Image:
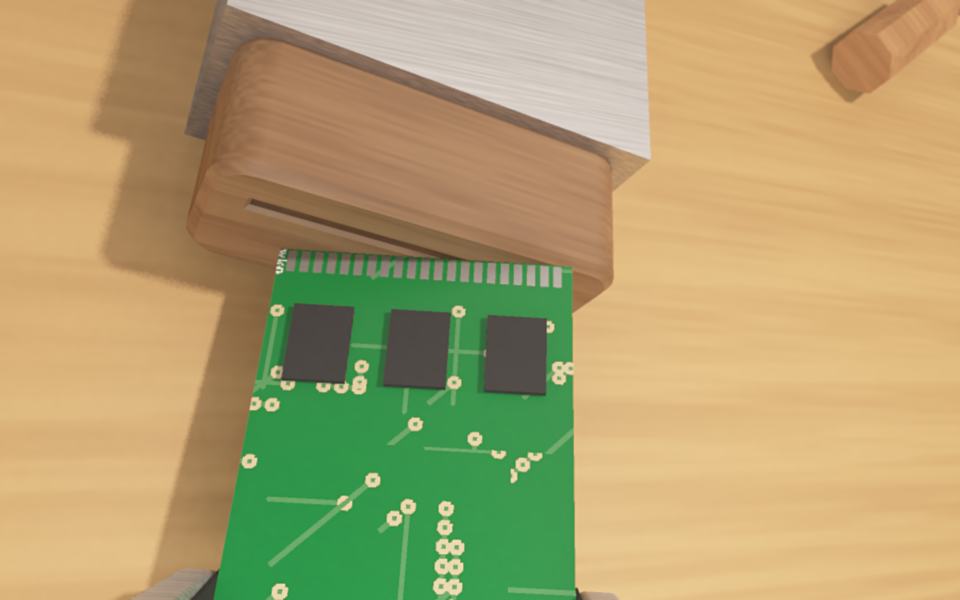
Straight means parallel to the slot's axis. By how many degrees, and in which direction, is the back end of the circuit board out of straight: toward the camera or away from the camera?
4°, toward the camera
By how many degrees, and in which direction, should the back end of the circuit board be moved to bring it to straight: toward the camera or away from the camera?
4°, away from the camera
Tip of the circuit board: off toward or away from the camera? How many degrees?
Away, 4°
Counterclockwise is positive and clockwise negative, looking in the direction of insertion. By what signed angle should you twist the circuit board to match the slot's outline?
-24°
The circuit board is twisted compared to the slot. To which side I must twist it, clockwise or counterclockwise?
Clockwise
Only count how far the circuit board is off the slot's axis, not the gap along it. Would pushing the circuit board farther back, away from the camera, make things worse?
Yes
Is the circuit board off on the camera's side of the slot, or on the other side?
the other side
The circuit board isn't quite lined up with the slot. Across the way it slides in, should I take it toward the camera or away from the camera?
toward
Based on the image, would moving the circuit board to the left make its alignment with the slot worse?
No
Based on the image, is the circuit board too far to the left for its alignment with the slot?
No
